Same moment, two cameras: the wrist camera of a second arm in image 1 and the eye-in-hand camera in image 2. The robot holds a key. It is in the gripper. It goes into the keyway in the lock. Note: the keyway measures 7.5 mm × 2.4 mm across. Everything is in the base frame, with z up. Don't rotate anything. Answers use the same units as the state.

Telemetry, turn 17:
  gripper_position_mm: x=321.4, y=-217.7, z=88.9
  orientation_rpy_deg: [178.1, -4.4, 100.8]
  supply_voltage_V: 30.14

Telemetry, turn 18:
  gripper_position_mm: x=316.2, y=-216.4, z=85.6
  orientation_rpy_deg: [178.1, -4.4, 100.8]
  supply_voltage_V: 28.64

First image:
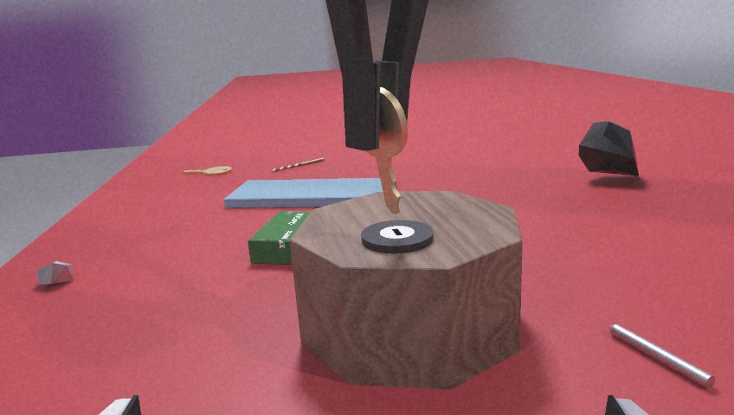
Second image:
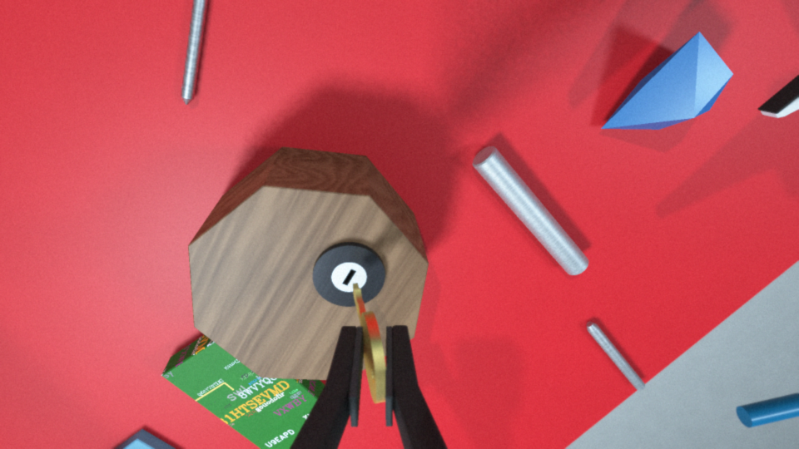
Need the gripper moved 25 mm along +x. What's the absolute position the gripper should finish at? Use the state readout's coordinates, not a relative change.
x=341.2, y=-216.4, z=85.6
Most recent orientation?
[178.1, -4.4, 100.8]
